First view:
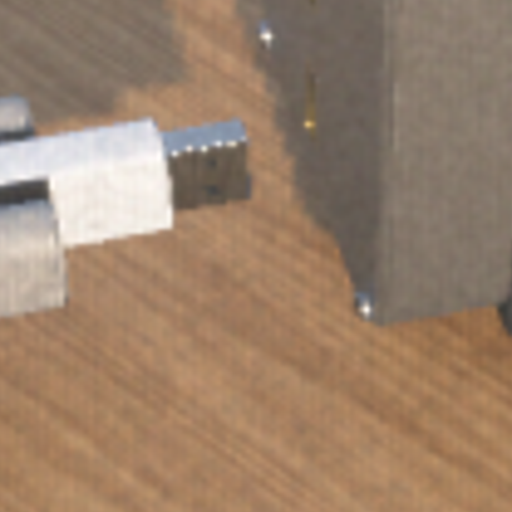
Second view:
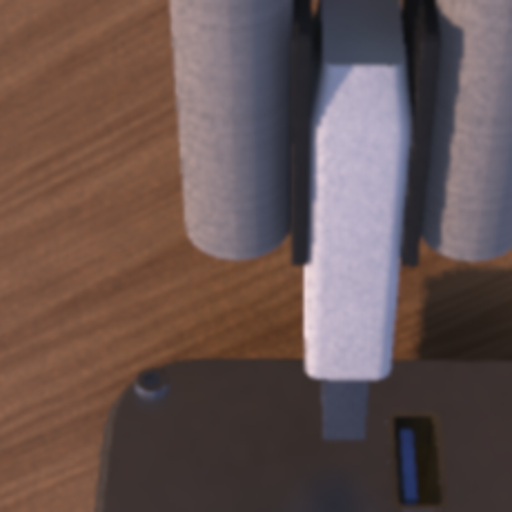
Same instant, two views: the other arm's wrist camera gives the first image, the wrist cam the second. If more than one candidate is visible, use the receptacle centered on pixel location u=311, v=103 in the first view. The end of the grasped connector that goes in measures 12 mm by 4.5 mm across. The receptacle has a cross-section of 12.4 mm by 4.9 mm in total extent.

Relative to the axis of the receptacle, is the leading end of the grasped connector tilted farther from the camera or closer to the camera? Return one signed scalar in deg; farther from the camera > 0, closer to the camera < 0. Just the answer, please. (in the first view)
0

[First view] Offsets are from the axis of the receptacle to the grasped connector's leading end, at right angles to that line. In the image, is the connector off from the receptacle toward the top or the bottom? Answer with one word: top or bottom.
bottom

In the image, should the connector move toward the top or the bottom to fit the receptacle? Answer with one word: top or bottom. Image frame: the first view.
top

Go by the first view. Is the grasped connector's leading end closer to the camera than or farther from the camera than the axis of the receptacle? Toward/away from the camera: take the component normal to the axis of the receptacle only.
Closer
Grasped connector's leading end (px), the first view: (246, 159)
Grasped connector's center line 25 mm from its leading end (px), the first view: (73, 189)
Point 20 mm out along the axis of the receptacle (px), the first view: (177, 126)
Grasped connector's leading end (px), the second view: (342, 396)
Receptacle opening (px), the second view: (416, 459)
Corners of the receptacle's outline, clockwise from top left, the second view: (393, 416), (434, 416), (442, 505), (398, 505)
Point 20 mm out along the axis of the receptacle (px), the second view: (430, 349)
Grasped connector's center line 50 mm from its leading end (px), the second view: (361, 28)
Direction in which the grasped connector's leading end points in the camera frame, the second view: [0.00, 0.70, 0.71]
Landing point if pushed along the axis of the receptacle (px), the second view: (339, 459)
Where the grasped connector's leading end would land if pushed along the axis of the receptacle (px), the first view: (327, 145)
